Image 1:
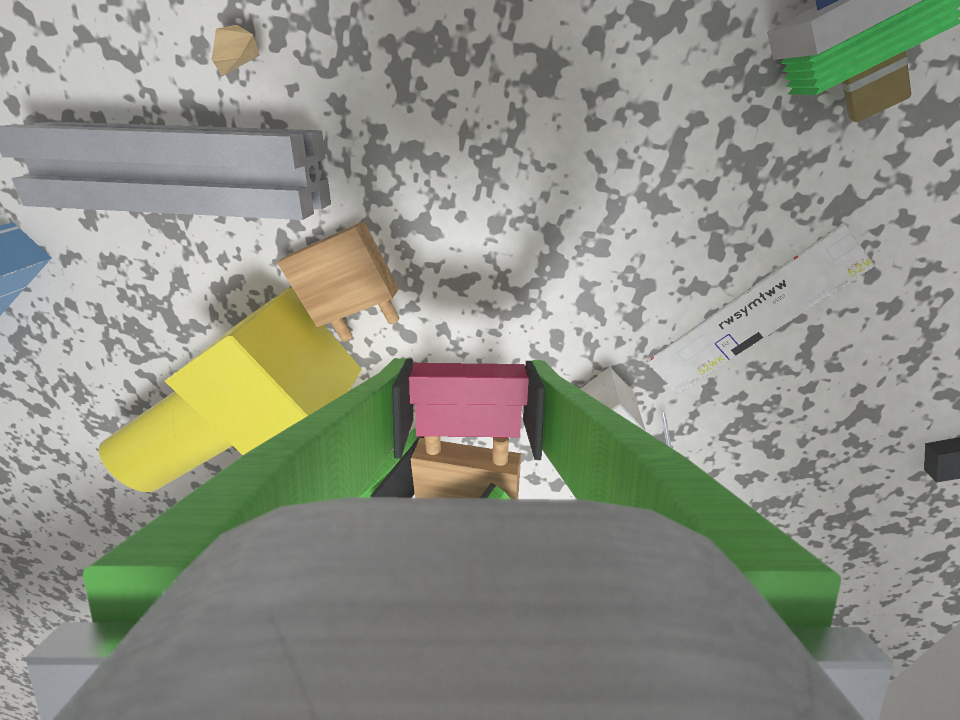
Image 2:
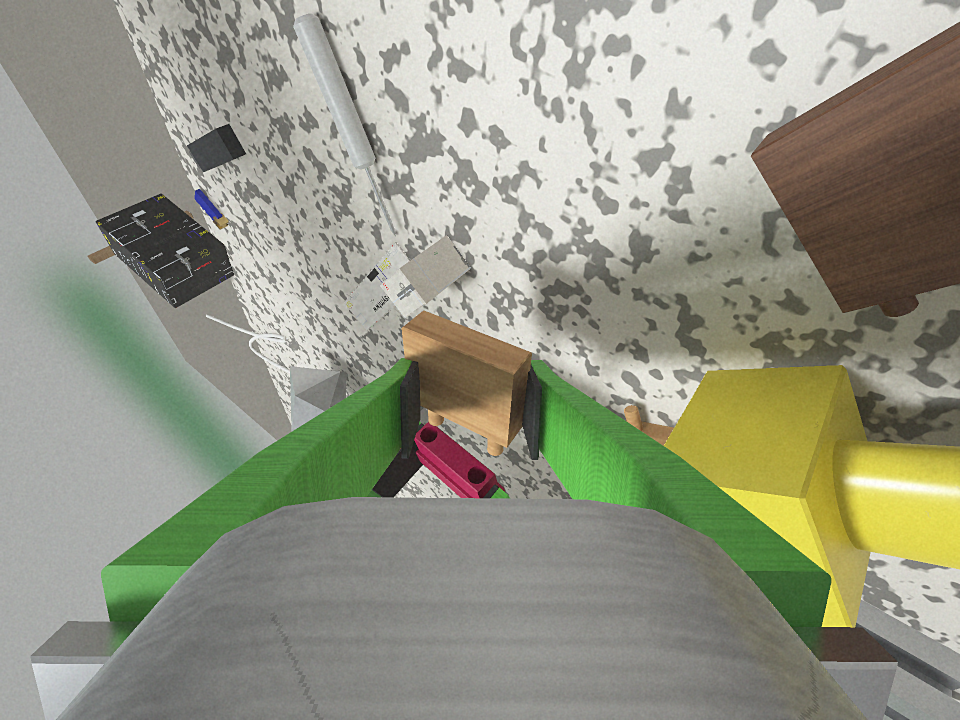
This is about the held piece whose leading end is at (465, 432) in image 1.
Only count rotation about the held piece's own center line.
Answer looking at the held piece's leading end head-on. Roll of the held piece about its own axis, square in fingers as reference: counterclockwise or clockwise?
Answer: counterclockwise

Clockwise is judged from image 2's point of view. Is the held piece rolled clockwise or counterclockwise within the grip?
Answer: clockwise

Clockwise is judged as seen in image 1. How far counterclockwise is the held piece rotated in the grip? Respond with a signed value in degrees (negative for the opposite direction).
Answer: 32

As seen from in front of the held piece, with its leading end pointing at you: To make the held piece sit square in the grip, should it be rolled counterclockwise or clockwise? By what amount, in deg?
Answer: 32° clockwise

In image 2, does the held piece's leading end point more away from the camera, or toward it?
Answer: away
